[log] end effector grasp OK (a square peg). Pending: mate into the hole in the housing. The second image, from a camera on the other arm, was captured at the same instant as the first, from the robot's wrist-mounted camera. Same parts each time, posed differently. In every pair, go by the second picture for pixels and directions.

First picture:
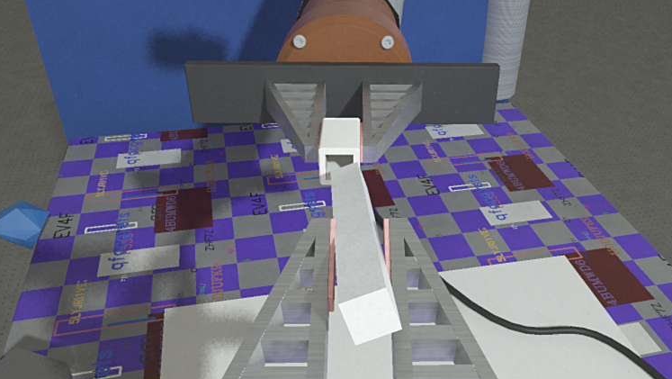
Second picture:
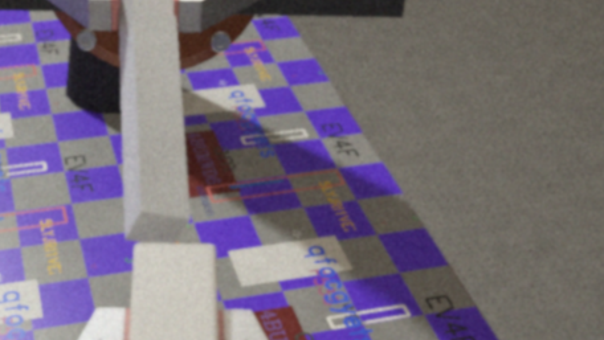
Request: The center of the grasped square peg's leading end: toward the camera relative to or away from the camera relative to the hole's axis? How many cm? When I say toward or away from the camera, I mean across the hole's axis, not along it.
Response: 0.03 cm toward
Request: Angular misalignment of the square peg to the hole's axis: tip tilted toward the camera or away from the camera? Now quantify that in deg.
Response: 11 deg away
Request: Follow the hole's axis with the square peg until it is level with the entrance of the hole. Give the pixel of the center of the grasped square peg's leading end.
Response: [155, 268]

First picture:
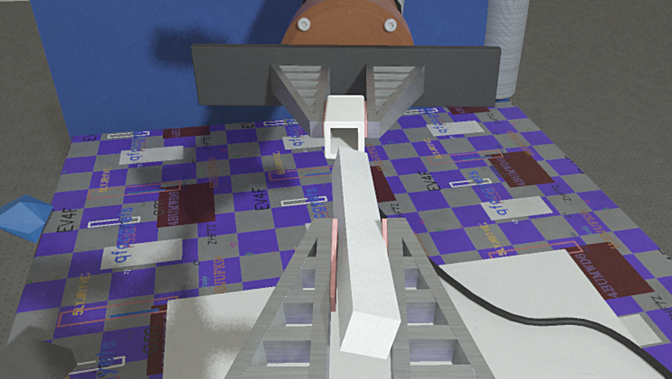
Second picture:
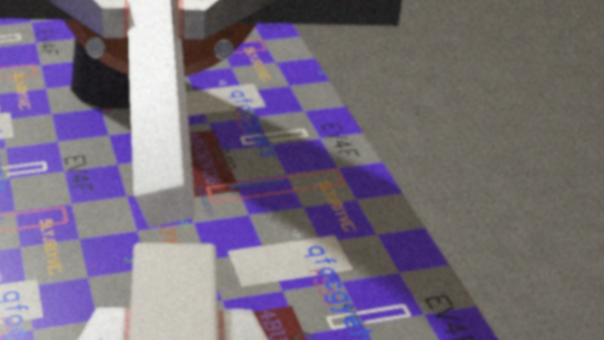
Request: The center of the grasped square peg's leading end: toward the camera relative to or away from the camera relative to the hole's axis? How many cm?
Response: 0.05 cm away
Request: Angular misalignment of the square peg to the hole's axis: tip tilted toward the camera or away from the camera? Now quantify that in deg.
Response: 4 deg away
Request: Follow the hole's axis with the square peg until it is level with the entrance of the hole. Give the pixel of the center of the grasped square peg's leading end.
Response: [164, 271]

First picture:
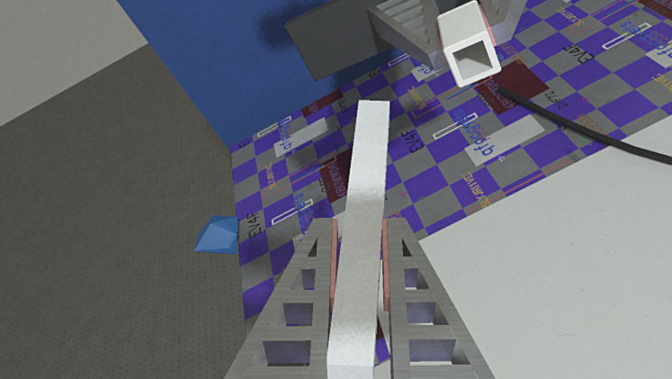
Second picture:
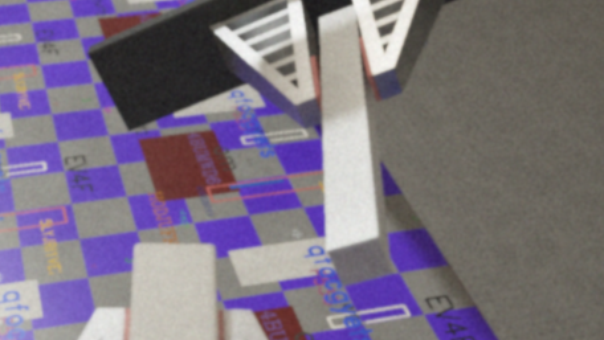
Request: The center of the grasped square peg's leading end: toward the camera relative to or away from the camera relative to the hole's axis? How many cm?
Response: 0.58 cm away
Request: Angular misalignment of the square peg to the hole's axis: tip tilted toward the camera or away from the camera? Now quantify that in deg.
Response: 7 deg toward
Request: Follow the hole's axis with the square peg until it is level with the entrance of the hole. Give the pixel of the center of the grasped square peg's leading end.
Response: [362, 279]

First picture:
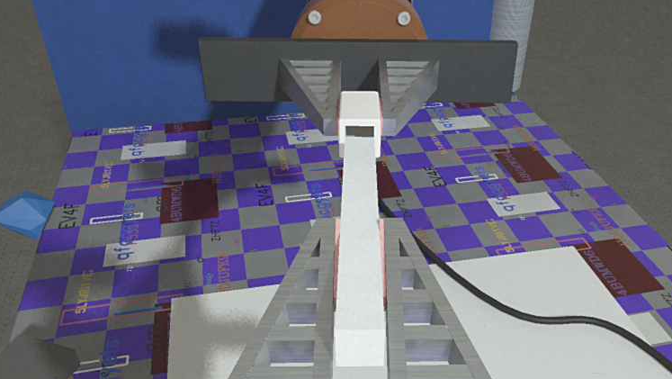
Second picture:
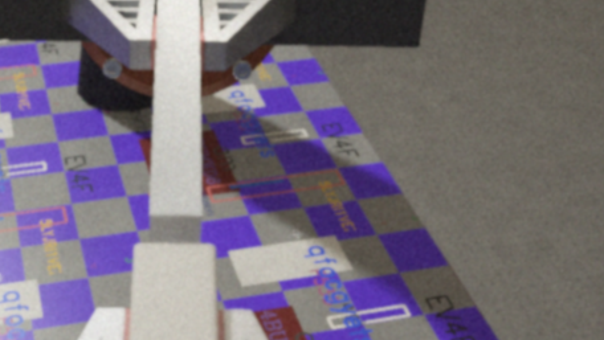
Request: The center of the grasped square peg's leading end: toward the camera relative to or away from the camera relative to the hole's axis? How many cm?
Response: 0.00 cm
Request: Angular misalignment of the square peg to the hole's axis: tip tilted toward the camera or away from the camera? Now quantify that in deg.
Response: 0 deg
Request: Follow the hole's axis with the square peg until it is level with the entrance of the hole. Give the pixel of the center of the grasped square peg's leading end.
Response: [174, 270]

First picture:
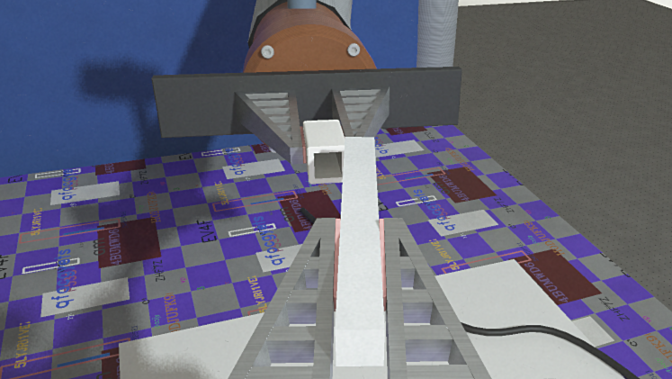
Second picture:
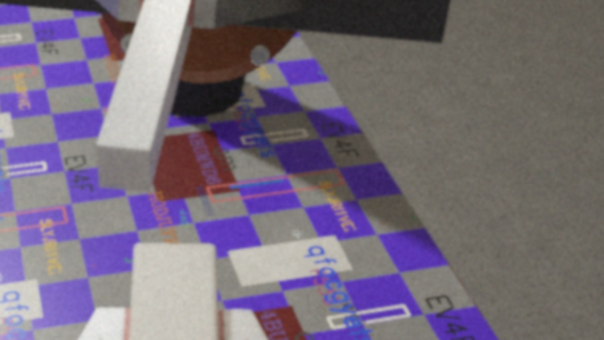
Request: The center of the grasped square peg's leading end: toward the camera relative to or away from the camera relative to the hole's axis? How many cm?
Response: 0.91 cm toward
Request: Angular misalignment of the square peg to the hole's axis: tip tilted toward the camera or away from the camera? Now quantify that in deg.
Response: 3 deg toward
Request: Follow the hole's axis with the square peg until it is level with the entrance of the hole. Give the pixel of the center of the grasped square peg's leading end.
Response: [119, 225]

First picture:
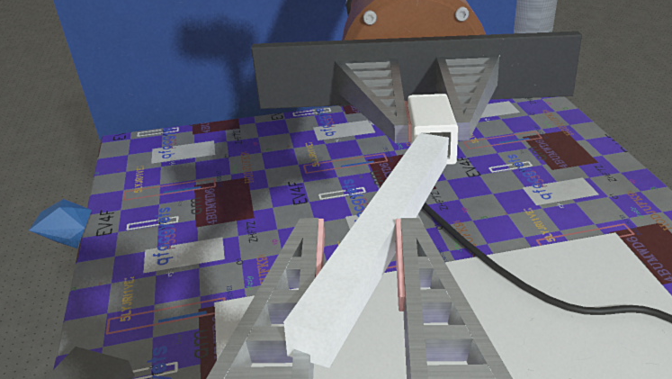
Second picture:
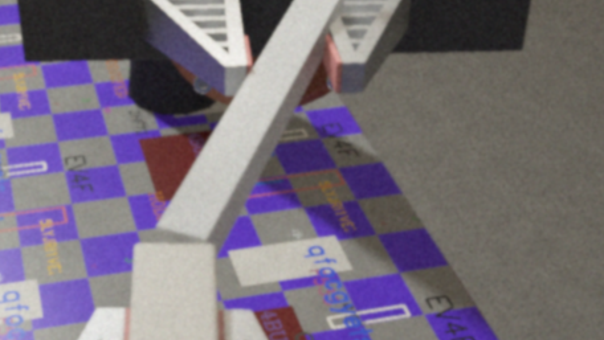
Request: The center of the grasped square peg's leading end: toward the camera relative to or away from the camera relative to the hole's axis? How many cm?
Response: 0.08 cm toward
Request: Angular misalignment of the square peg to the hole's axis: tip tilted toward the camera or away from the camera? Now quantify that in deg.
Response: 1 deg toward
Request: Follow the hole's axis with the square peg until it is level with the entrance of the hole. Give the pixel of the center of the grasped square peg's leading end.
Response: [181, 266]
